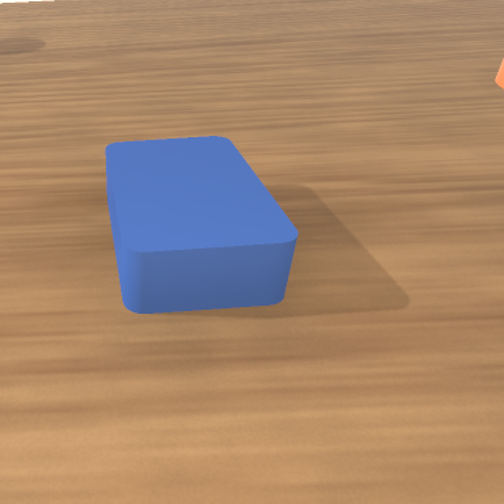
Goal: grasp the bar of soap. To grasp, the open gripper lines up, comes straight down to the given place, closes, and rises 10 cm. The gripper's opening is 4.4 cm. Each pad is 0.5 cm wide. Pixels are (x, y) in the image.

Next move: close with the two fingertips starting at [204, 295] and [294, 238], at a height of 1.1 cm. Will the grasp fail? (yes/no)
yes
